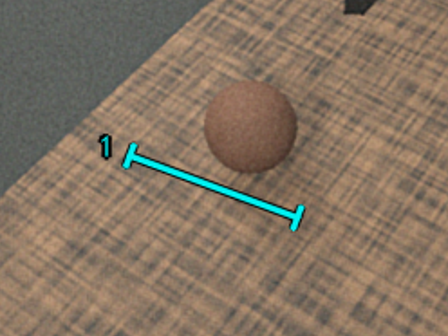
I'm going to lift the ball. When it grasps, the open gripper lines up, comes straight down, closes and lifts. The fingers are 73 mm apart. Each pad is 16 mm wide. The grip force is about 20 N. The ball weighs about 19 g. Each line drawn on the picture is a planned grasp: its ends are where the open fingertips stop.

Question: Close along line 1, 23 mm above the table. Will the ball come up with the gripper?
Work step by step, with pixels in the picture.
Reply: Open fingertips: [129, 155] and [297, 217]
Way in: clear.
Between the pads: nothing. They close 8 mm to the side of it.
Answer: No.
